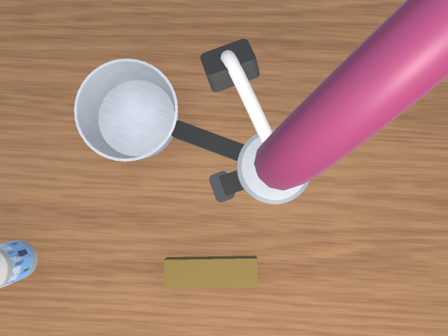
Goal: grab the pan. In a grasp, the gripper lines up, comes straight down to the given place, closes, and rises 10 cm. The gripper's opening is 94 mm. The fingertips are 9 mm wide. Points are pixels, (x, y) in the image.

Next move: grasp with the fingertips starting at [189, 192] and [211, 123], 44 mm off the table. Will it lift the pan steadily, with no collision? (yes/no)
no
